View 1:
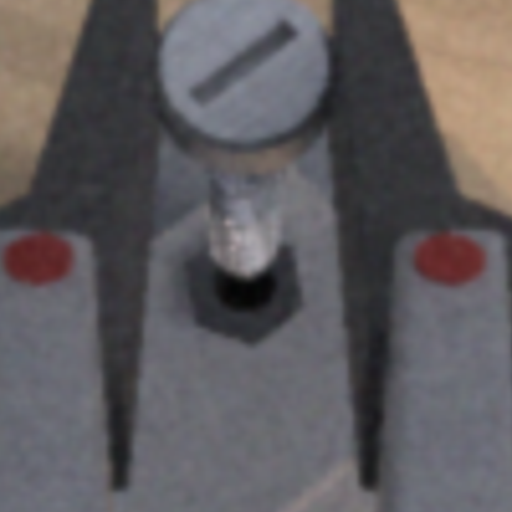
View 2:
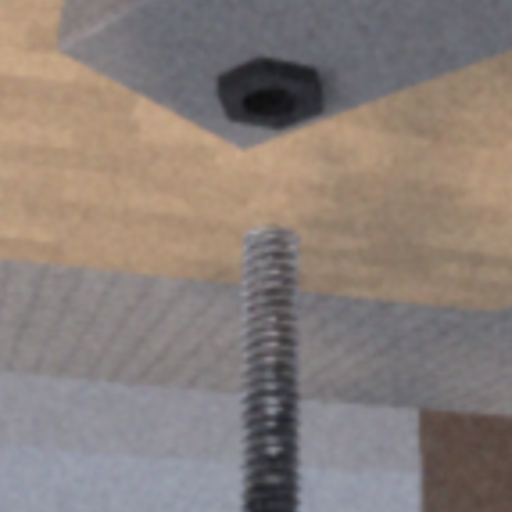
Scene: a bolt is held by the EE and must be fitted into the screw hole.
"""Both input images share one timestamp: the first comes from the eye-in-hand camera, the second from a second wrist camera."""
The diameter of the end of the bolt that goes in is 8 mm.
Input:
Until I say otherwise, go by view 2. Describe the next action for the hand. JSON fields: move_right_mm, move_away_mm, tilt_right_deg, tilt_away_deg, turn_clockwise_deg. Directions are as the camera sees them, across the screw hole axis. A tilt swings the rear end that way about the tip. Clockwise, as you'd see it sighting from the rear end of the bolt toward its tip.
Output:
{"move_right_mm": -0.1, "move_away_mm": 0.0, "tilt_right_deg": 0, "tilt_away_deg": 0, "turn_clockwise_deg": 0}
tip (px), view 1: (244, 243)
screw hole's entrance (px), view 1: (244, 283)
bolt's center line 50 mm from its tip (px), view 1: (244, 91)
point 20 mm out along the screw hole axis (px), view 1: (245, 244)
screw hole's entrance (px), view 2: (270, 103)
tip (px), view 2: (270, 236)
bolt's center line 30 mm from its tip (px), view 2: (270, 459)
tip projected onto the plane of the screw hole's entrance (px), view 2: (271, 103)
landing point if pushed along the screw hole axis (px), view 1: (243, 283)
